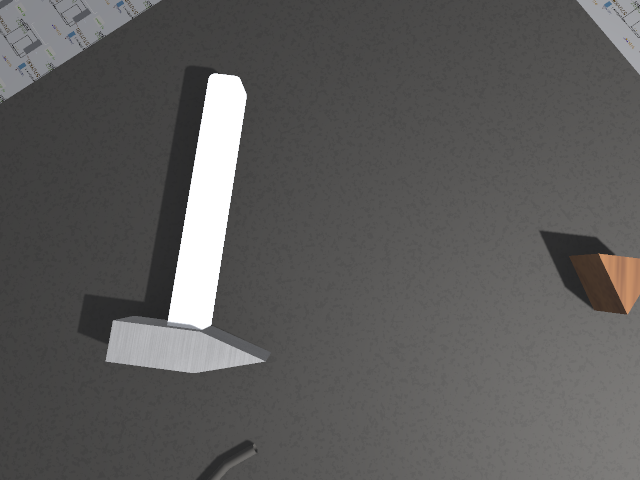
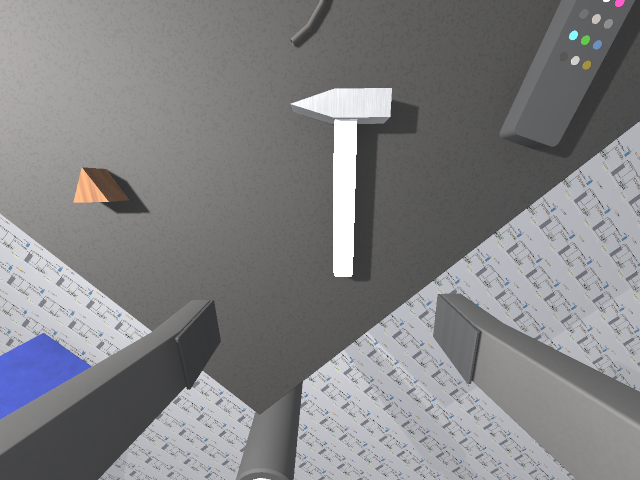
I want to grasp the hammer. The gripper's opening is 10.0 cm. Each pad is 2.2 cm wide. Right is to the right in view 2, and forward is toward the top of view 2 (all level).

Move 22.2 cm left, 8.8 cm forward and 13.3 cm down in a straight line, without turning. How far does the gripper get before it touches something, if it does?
All the way
